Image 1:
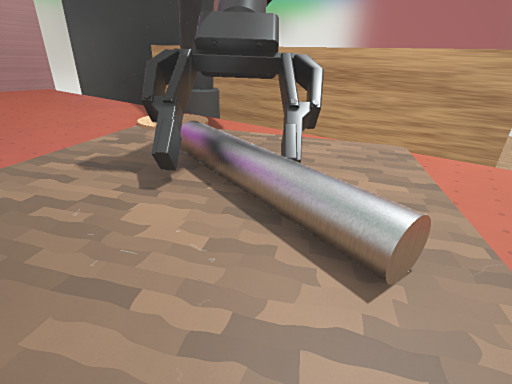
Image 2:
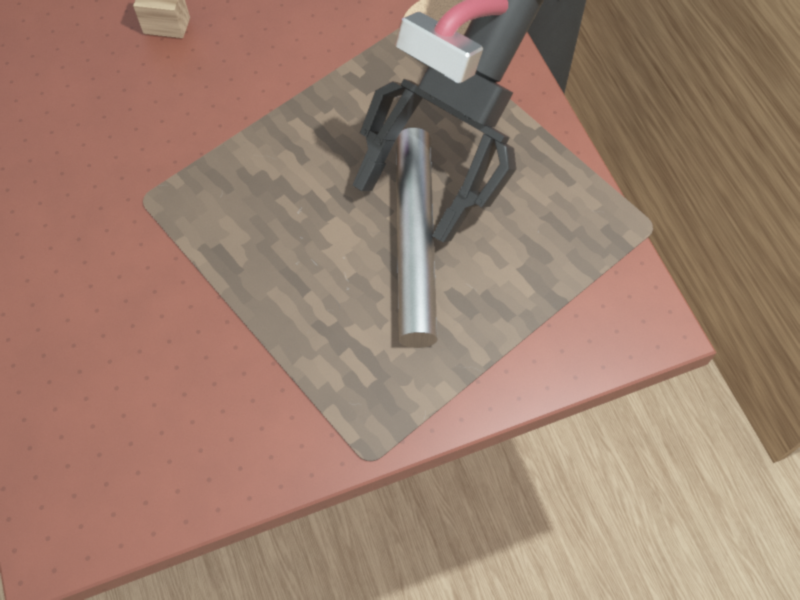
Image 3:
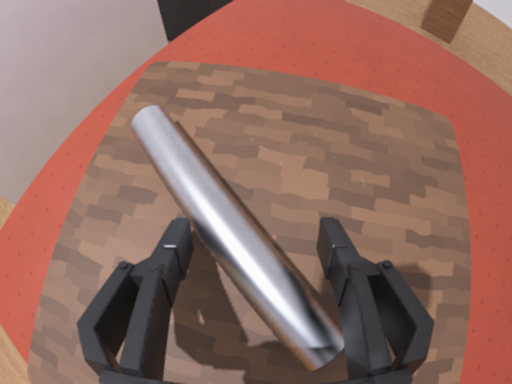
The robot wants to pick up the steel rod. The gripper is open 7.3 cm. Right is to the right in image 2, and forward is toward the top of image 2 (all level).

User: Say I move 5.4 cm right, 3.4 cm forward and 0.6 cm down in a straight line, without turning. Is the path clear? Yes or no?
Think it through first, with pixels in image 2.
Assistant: Path of the gripper's tip: (401, 212) to (463, 182)
Height above the table: 1.6 cm to 1.1 cm
After 1.3 cm, a finger hits the steel rod at (399, 157).
Answer: No
